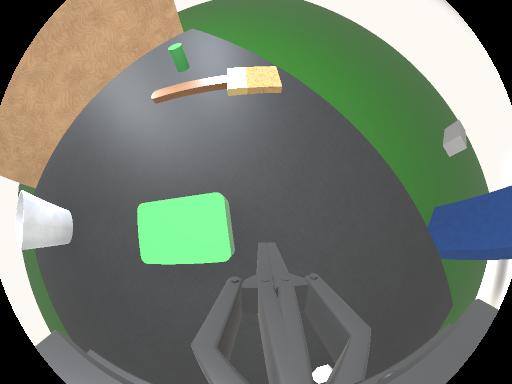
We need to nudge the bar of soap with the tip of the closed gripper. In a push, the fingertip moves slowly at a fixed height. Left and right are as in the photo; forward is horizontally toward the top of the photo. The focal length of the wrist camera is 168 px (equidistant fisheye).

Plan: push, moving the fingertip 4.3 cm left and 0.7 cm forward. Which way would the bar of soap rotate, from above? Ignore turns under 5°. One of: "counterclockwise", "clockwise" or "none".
none
